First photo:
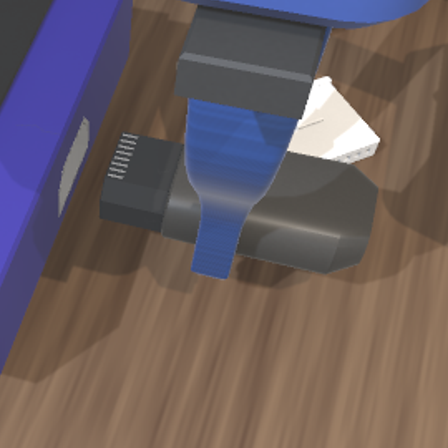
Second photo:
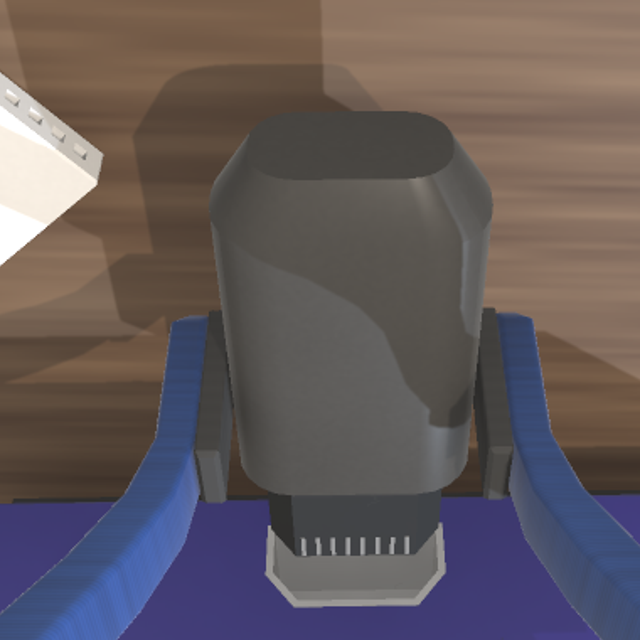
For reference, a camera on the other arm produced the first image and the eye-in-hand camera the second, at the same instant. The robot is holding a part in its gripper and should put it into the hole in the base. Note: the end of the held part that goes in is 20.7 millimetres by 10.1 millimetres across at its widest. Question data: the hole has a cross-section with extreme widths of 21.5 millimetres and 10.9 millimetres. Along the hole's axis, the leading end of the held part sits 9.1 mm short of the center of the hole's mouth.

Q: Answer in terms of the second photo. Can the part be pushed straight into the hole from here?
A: Yes. It's lined up and straight, so guide it straight in.
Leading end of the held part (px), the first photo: (112, 169)
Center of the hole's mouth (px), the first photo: (73, 161)
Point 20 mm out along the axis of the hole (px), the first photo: (159, 180)
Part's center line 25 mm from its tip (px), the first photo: (221, 193)
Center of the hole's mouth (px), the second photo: (355, 564)
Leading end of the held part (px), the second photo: (355, 522)
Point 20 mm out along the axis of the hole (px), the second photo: (354, 467)
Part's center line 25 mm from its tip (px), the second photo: (353, 386)
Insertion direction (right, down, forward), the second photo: [-0.01, 0.67, 0.74]
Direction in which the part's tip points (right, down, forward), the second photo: [-0.01, 0.67, 0.74]
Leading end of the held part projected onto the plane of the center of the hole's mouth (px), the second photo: (355, 564)
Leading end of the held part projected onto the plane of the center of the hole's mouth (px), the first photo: (73, 161)
